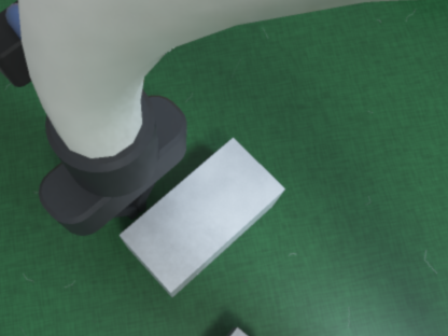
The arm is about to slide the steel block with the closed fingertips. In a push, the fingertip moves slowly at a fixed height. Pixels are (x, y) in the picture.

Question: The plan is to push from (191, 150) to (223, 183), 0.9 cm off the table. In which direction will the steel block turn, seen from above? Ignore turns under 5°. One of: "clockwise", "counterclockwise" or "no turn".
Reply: clockwise
